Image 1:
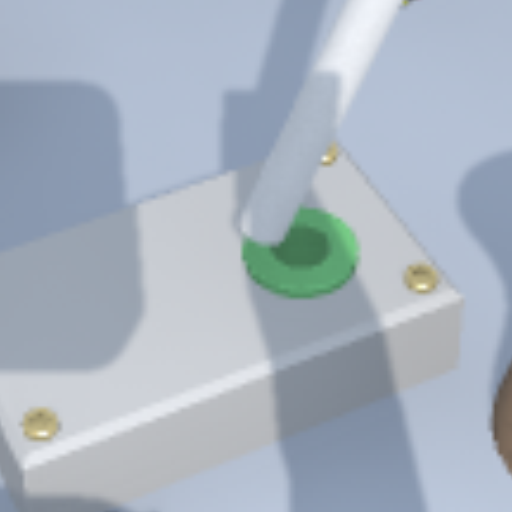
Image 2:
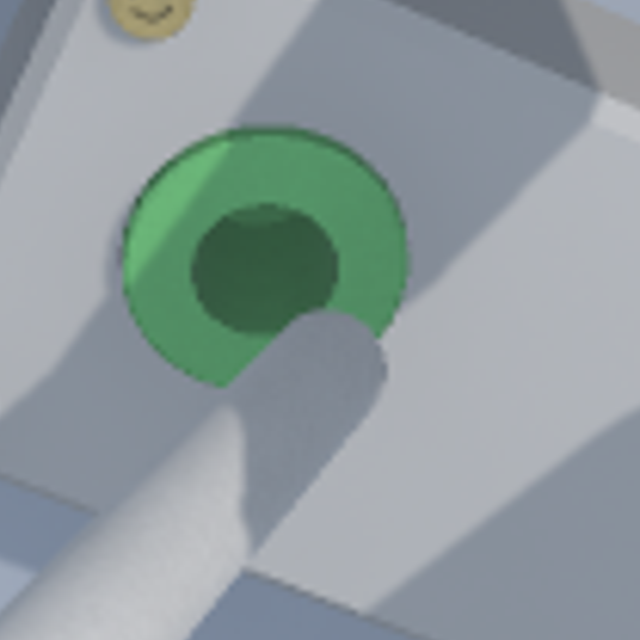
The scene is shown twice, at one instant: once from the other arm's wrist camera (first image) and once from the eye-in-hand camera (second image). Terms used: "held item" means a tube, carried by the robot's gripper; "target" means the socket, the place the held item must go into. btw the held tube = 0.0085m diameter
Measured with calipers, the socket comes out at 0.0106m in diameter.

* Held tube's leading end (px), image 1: (261, 228)
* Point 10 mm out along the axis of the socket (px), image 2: (268, 338)
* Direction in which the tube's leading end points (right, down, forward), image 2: [0.33, -0.35, 0.88]
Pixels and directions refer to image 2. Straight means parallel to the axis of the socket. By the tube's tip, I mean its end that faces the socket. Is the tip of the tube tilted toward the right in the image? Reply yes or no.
yes
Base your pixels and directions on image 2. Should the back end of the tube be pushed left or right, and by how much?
Right, 15°
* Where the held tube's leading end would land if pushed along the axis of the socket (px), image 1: (261, 247)
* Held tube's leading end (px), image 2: (328, 368)
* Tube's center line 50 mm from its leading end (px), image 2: (115, 603)
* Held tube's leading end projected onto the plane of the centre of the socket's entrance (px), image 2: (325, 335)
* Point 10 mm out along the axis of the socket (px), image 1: (301, 206)
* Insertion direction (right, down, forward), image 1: [0.03, 0.78, 0.62]
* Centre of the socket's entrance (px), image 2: (264, 271)
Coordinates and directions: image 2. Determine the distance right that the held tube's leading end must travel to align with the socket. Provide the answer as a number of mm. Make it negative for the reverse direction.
-4.0
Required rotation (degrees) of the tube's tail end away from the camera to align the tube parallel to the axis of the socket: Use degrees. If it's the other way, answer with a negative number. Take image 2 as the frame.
15
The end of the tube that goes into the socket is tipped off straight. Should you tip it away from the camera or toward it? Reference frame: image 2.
toward
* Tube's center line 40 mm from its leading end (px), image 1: (348, 52)
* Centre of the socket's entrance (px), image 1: (300, 246)
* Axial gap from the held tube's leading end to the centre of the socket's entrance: 5.0 mm
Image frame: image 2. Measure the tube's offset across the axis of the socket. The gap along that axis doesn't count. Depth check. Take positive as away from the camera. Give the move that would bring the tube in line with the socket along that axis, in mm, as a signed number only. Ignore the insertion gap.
-5.6
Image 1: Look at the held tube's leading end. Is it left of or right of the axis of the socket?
Left
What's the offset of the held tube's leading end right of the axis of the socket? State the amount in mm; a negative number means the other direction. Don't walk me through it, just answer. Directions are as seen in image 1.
-6.8
